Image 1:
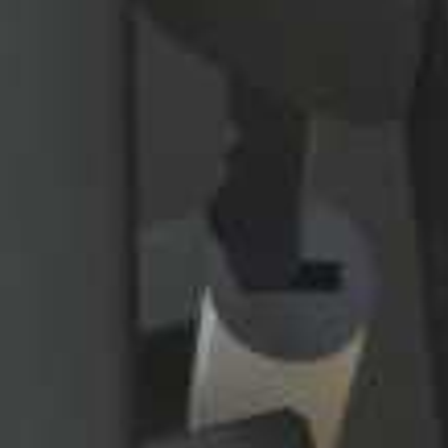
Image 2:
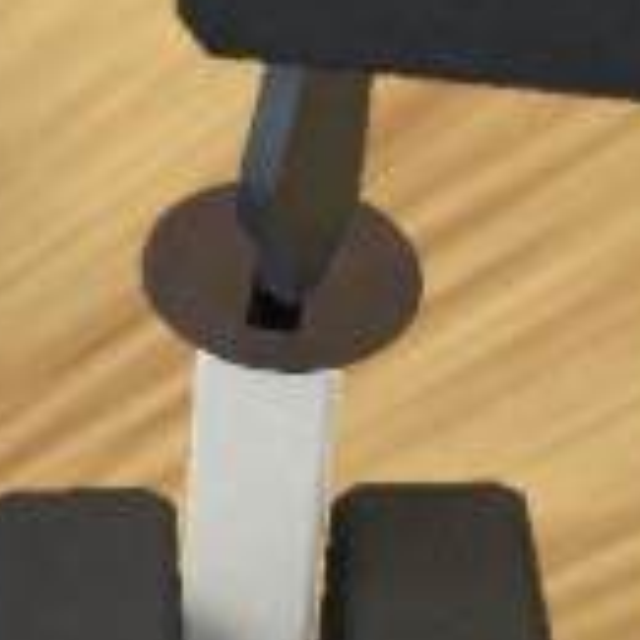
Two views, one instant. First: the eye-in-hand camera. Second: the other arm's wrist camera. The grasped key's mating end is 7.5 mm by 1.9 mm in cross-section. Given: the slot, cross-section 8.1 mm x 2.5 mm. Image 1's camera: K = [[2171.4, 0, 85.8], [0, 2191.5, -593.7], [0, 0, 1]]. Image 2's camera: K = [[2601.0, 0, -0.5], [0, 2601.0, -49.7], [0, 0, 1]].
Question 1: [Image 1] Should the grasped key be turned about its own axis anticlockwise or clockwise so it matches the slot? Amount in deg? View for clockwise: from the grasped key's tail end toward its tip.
Anticlockwise, 29°
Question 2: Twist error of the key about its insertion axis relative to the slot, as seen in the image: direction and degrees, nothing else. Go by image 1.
clockwise 29°
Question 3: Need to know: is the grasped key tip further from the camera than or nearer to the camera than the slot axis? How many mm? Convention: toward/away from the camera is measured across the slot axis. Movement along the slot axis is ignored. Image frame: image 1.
Nearer, 1.5 mm
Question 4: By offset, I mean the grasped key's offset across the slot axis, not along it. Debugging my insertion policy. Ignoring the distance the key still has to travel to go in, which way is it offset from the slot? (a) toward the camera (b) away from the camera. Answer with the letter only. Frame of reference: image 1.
a
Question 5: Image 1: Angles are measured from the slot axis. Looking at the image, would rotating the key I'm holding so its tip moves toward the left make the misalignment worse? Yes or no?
No
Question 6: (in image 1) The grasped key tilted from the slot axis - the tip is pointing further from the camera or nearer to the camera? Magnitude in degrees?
Further, 1°
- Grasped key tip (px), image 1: (249, 270)
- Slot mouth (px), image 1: (290, 276)
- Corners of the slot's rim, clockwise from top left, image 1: (238, 260), (340, 261), (343, 293), (239, 291)
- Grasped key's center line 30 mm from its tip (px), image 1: (265, 80)
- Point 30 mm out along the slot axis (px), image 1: (328, 87)
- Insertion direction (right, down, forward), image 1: [-0.02, 0.71, 0.70]
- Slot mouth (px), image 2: (281, 271)
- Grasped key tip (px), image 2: (291, 284)
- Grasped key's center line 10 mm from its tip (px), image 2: (306, 123)
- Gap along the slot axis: 2.5 mm
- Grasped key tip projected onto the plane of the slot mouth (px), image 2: (287, 324)
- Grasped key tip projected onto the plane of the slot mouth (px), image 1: (246, 285)
